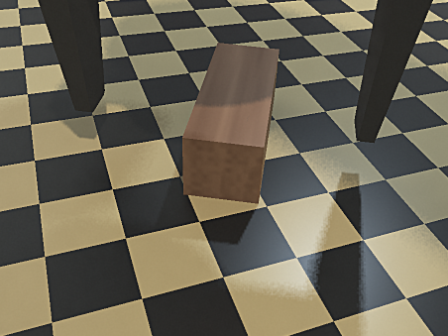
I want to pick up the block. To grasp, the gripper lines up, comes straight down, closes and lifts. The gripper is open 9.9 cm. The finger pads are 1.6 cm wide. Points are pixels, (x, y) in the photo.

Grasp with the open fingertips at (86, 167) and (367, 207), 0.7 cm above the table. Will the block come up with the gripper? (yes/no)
yes
